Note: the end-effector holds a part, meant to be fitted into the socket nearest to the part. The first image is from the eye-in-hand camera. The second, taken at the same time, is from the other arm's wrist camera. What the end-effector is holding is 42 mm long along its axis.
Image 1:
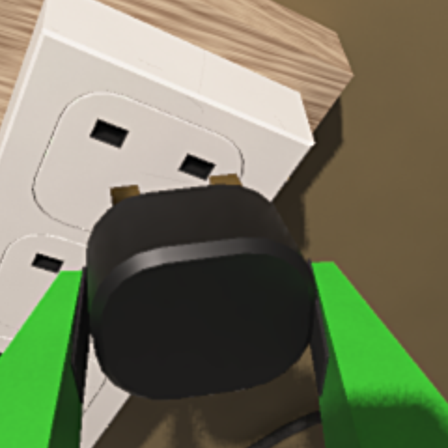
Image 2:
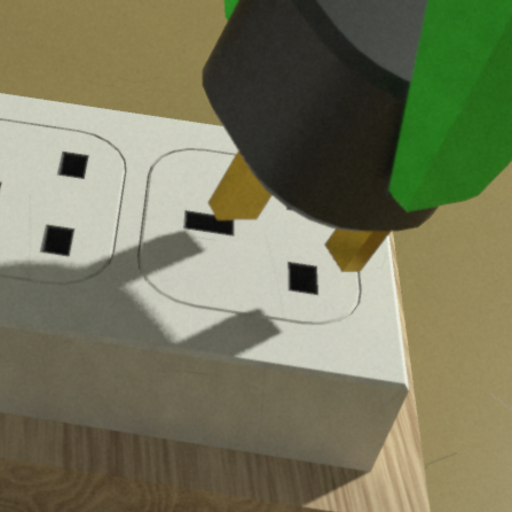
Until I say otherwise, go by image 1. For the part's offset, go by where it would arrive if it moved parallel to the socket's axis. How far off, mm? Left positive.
-8.7 mm
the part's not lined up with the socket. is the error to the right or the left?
to the right
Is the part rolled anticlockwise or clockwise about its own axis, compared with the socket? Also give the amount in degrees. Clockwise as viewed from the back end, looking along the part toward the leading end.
Anticlockwise, 28.3°
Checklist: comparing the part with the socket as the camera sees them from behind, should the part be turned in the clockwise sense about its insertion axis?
Yes
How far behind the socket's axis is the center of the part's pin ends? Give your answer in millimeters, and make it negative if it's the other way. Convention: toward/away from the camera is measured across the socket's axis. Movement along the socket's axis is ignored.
+3.7
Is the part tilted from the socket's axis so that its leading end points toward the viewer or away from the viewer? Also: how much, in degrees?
Away, 13.3°
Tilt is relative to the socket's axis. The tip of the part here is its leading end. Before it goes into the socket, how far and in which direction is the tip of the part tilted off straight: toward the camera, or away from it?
13.3° away from the camera
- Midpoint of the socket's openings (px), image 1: (137, 181)
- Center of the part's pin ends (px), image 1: (176, 225)
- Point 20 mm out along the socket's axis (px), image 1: (138, 238)
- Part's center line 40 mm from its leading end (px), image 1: (206, 325)
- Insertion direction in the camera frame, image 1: [-0.05, -0.75, 0.66]
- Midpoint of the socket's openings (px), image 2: (249, 229)
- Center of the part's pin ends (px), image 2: (266, 213)
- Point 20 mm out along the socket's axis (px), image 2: (273, 141)
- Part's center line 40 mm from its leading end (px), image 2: (392, 18)
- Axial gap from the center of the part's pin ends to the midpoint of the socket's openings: 11.9 mm
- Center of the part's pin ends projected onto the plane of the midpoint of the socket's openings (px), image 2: (252, 264)
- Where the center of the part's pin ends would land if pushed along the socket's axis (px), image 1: (174, 193)
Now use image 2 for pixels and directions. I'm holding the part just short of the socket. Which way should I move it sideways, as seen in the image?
Left.
